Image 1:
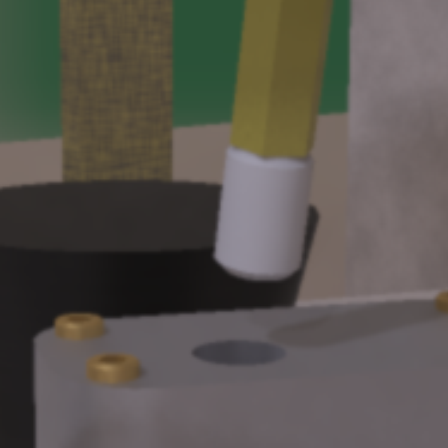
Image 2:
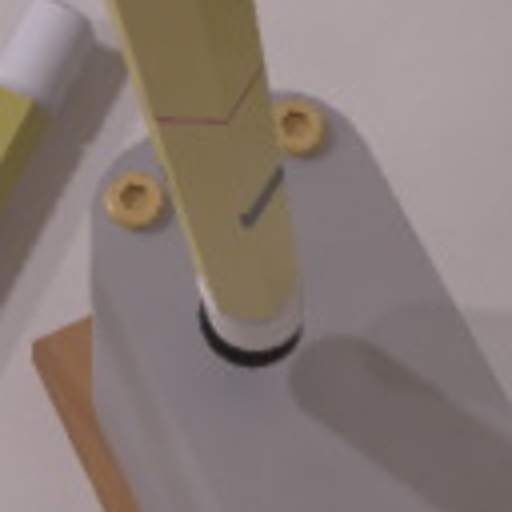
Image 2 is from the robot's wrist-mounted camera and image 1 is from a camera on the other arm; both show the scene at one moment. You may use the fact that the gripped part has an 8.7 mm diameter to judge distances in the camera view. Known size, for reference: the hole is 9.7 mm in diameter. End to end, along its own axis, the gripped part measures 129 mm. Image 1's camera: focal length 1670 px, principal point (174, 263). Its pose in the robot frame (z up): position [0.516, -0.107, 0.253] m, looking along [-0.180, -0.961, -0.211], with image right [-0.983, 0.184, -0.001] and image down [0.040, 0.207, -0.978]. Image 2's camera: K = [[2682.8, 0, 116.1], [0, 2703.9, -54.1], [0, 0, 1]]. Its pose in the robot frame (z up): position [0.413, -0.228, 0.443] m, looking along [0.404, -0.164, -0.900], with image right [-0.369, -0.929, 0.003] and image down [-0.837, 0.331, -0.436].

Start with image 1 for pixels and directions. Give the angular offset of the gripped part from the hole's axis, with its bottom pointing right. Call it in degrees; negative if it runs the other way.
-6
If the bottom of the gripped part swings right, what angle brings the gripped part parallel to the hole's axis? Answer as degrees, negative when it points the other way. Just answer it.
+6
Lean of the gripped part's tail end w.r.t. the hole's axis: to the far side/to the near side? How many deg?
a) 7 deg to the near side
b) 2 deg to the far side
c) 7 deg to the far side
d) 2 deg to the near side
a
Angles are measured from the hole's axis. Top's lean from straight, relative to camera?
7° toward the camera.
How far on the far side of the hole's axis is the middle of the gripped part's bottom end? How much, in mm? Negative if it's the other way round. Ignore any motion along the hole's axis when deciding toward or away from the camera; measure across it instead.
-0.3
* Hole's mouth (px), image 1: (239, 352)
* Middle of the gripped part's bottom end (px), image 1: (256, 269)
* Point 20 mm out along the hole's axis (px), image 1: (240, 159)
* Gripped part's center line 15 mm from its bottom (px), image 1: (274, 125)
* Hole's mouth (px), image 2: (252, 316)
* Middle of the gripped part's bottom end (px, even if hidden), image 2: (256, 303)
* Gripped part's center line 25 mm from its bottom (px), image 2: (240, 240)
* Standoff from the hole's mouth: 8.8 mm
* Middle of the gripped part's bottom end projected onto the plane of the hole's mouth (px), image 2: (251, 334)
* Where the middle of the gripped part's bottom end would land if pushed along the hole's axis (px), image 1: (255, 353)
